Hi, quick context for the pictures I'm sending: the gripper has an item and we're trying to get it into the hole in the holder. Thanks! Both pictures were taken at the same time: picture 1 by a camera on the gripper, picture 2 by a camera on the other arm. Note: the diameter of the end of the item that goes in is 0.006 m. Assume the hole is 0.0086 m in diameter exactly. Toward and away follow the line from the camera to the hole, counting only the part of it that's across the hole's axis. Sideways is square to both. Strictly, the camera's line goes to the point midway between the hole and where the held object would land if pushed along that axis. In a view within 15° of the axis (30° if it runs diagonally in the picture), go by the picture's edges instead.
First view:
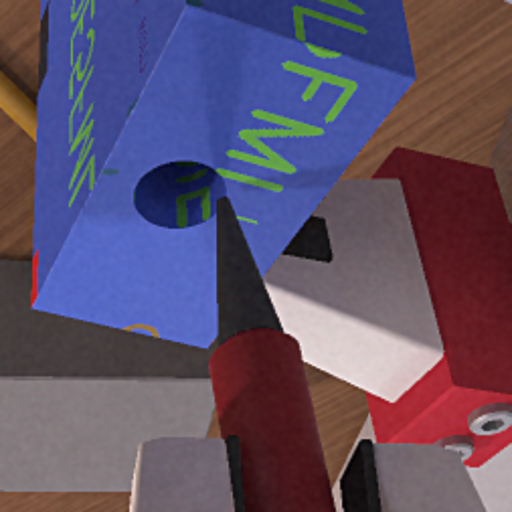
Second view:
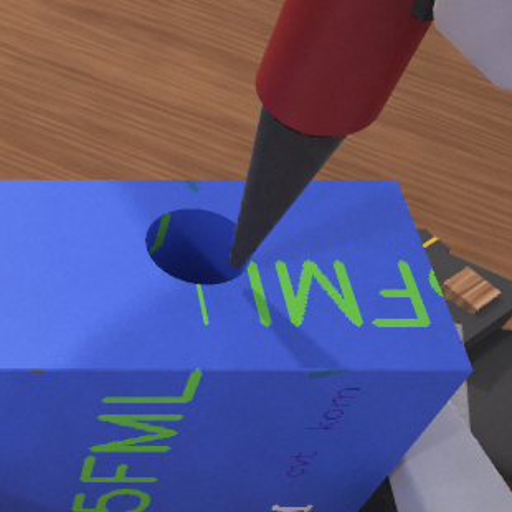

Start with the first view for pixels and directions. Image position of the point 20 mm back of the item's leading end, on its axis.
[259, 386]
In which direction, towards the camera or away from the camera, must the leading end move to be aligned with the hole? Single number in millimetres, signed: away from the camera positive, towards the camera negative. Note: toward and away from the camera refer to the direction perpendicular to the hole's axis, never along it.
0
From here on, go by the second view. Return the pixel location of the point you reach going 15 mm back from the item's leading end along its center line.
[306, 115]
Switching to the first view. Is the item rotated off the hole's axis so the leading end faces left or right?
left
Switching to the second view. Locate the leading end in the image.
[236, 262]
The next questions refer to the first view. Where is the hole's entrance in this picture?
[179, 195]
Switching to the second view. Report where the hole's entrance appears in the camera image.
[198, 245]
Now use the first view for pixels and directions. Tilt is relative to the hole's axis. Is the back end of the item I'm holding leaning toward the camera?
No.
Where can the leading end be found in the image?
[223, 201]
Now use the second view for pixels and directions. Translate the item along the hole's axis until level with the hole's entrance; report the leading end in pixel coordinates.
[231, 275]
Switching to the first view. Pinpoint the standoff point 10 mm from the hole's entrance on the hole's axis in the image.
[183, 280]
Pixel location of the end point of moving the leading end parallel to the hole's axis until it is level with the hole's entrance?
[222, 189]
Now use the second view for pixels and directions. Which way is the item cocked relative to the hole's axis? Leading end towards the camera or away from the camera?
away
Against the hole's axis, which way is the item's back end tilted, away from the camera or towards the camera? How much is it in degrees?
6° towards
